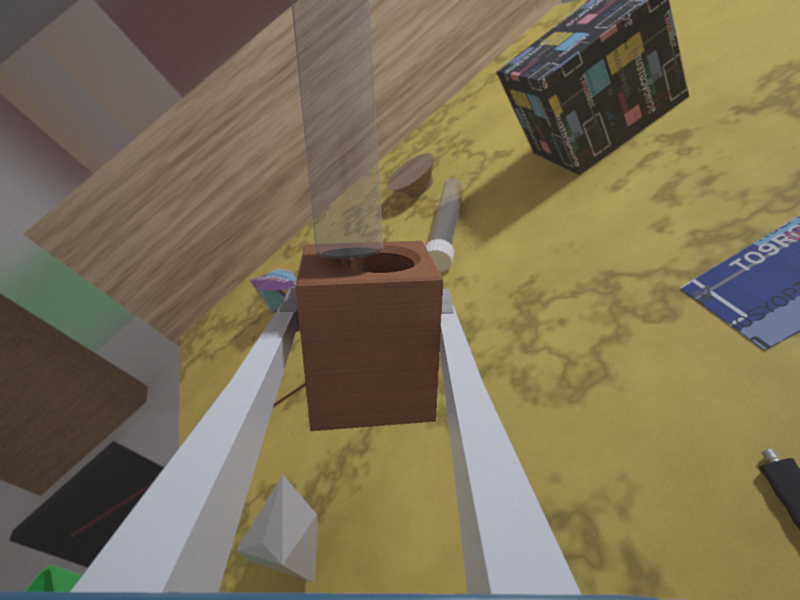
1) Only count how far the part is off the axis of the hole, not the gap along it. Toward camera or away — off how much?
4.3 mm toward the camera.

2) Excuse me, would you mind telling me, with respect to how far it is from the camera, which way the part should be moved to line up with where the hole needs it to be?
Farther from the camera

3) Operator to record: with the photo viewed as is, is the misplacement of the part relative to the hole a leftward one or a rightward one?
Leftward

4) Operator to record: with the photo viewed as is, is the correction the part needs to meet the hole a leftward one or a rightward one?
Rightward

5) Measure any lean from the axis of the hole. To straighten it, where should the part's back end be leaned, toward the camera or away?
It should be leaned toward the camera.

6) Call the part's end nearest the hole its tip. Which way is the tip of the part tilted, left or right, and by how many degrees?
Right, 2 degrees

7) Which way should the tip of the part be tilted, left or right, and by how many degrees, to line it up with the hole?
Left, 2 degrees
